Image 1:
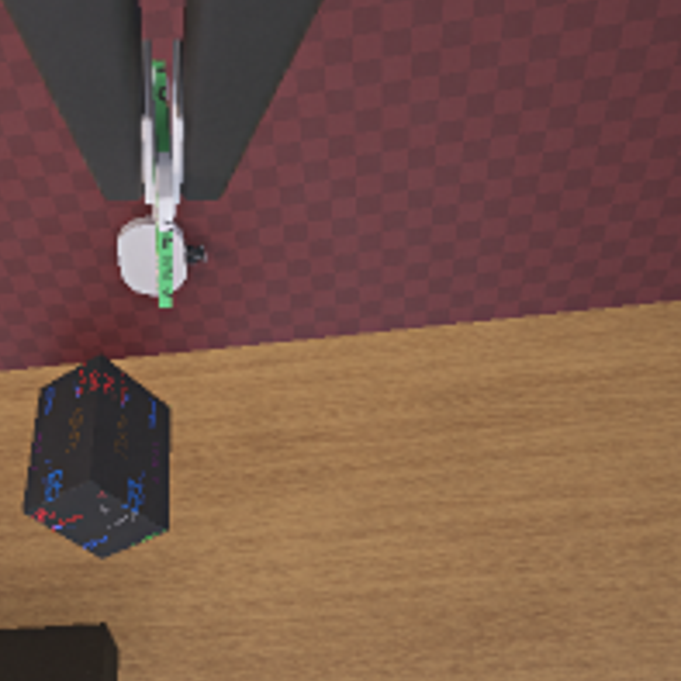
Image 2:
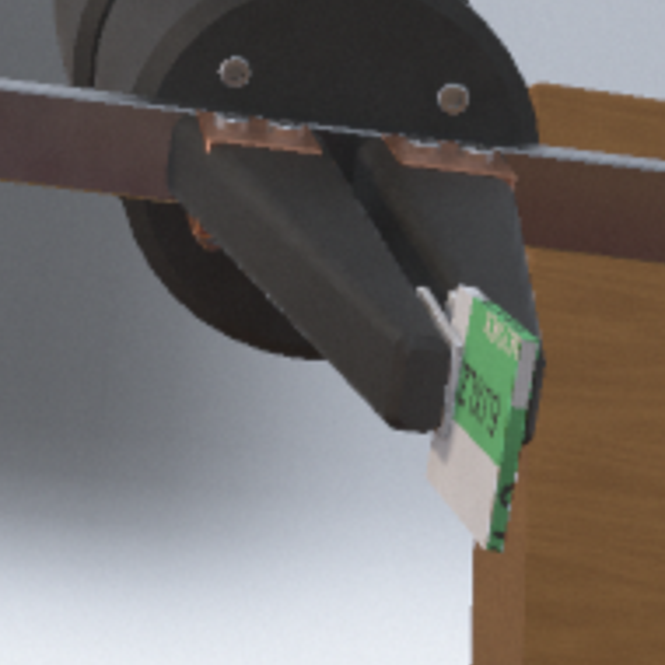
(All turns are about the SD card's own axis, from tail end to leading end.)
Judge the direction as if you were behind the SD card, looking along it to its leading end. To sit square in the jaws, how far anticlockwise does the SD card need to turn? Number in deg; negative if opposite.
-3
